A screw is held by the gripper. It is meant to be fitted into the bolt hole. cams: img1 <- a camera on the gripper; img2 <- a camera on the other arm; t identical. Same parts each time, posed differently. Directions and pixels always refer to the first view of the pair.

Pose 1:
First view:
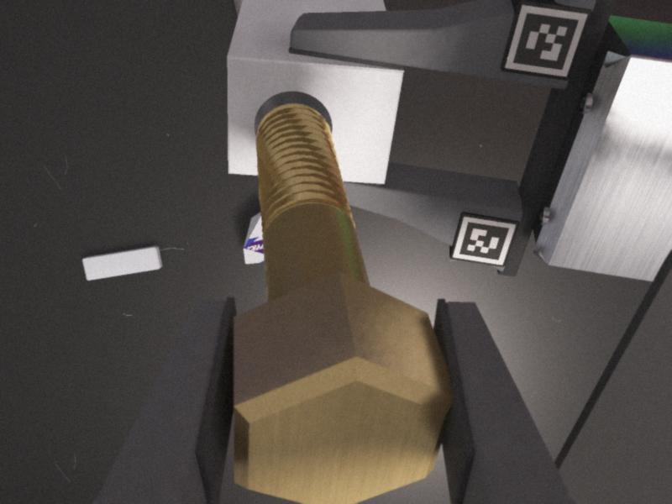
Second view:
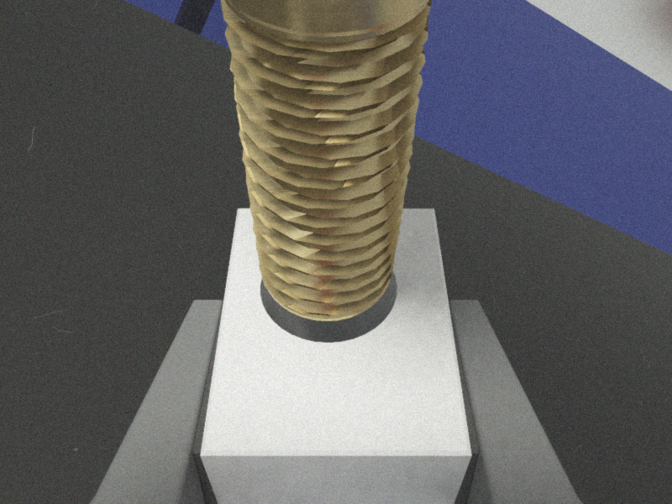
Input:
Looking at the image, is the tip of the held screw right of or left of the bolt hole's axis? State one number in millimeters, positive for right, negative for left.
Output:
0.0
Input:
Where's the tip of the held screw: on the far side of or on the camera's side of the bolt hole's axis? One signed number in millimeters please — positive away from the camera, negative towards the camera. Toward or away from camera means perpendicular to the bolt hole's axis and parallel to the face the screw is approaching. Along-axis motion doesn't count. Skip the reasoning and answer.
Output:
0.2
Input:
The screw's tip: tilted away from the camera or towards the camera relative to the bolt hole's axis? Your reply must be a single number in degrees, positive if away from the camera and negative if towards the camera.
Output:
1
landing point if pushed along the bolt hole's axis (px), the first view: x=293, y=128

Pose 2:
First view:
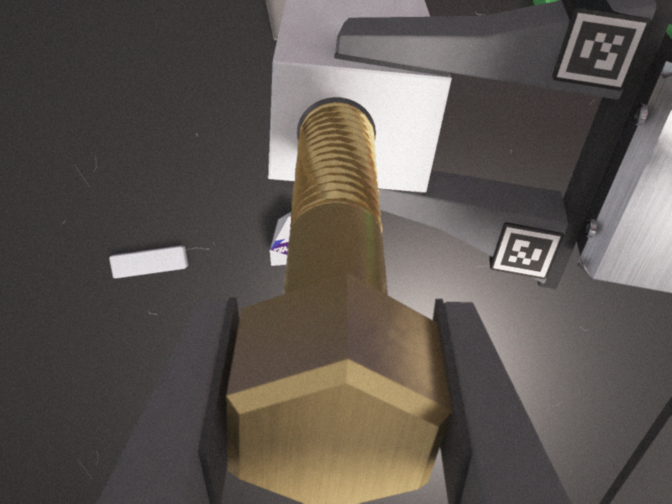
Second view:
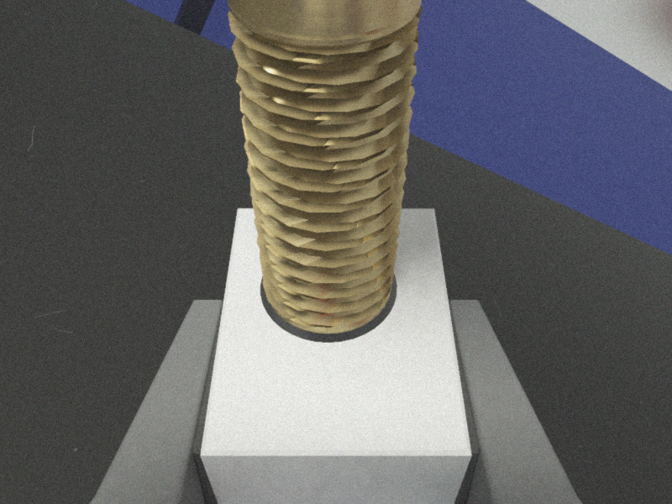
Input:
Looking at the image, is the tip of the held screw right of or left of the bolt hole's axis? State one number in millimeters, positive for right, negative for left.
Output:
0.0
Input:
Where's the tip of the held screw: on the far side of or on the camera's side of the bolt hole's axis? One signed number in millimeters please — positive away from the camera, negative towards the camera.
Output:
0.0
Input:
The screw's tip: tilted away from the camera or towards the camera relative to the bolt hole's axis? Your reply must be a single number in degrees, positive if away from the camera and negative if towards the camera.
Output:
0
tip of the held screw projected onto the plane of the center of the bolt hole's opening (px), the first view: x=336, y=134

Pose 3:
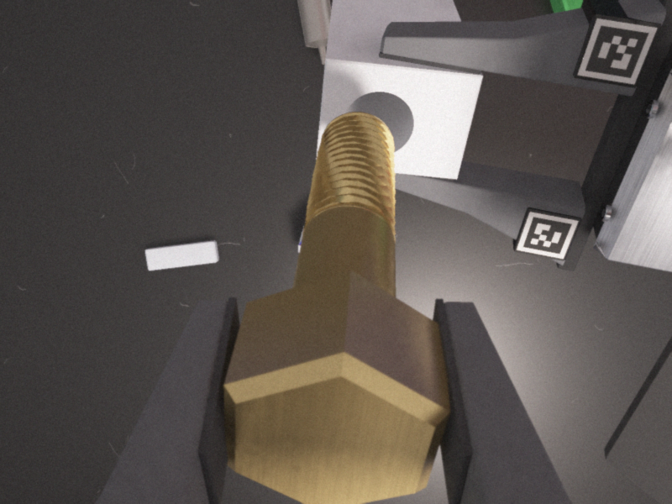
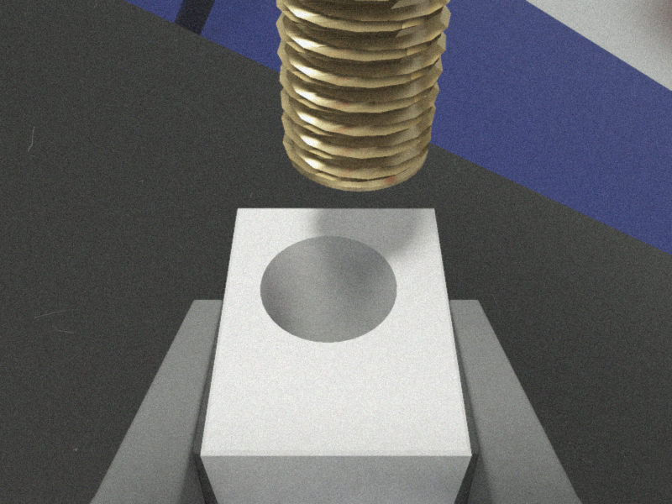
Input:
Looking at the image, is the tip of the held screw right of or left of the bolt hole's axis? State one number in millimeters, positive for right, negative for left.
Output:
-6.2
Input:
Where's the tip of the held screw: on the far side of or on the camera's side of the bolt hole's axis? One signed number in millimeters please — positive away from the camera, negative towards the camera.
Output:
-4.9
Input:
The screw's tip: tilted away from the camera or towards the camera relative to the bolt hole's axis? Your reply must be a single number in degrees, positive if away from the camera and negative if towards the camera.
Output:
1
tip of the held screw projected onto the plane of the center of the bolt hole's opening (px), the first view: x=357, y=110

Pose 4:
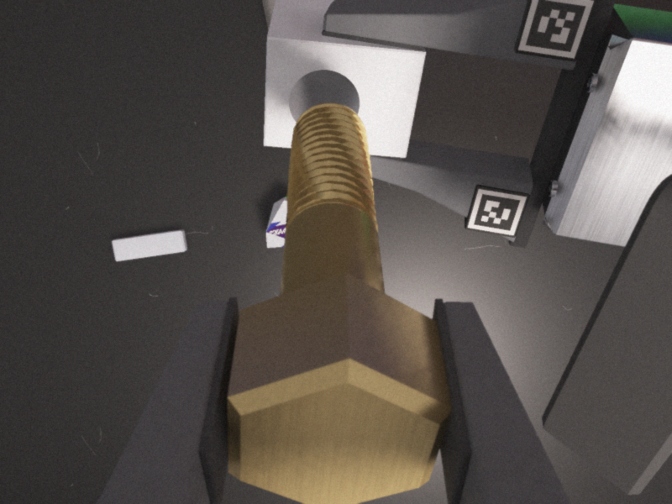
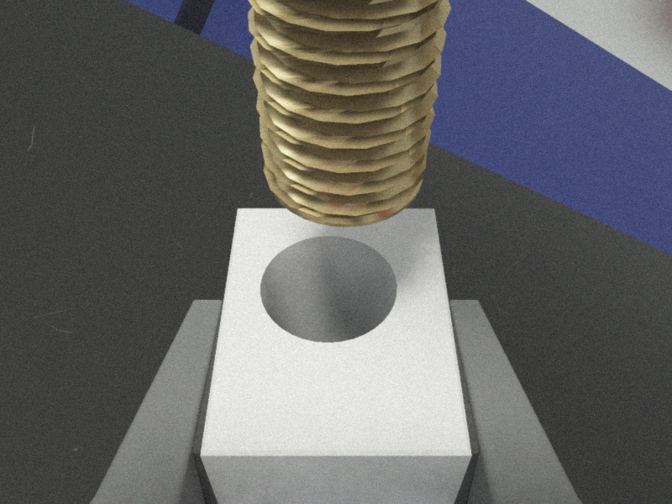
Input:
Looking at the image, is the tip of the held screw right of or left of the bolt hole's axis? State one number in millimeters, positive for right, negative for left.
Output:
1.5
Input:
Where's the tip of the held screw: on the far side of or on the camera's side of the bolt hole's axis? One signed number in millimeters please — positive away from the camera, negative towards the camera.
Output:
-2.1
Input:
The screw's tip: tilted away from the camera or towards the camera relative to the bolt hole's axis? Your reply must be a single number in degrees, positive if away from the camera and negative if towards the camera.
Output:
0
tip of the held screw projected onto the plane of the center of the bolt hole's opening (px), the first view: x=329, y=97

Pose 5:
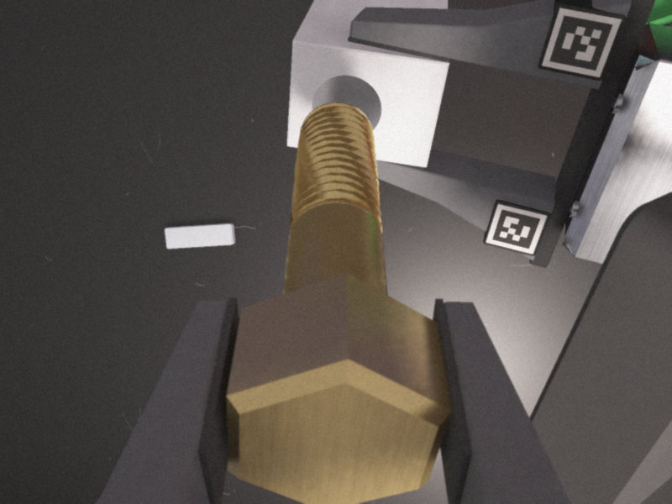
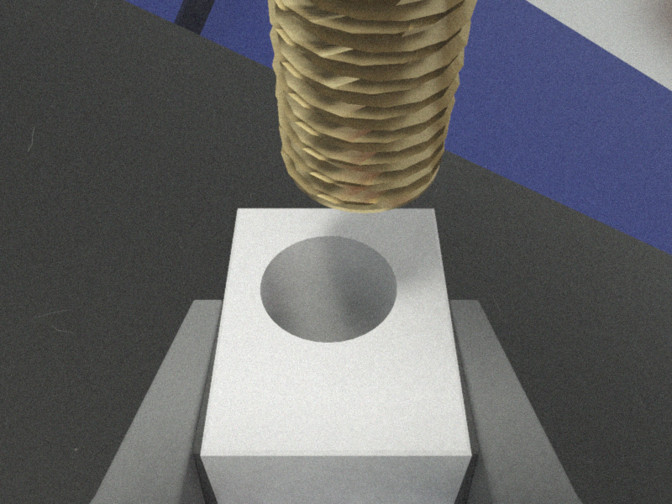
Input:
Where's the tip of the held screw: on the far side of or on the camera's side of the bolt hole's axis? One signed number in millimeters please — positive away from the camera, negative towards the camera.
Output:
-4.3
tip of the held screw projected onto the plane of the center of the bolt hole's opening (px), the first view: x=347, y=95

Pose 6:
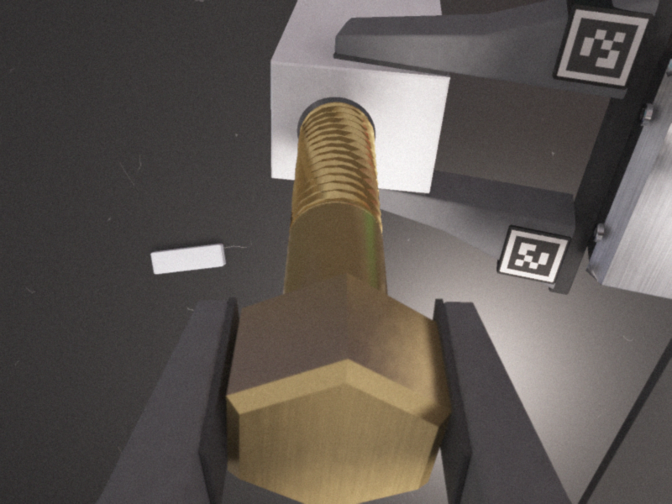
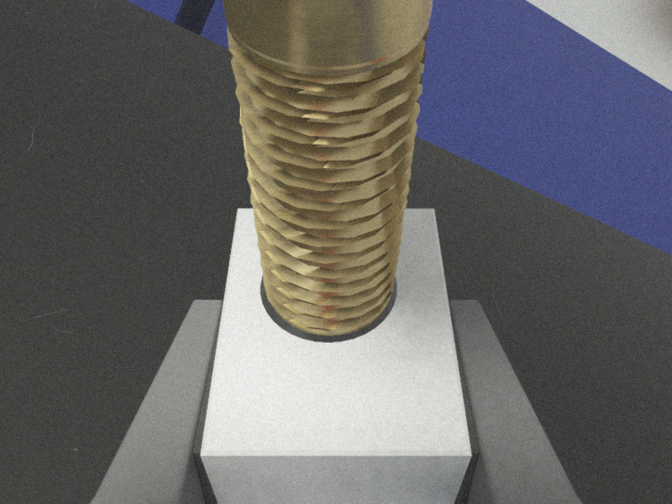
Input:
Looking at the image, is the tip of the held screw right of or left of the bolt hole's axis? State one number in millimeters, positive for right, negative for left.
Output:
0.1
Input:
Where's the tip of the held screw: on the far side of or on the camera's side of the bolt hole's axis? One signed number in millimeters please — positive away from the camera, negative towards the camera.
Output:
-0.2
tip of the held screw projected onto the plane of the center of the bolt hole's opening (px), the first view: x=336, y=133
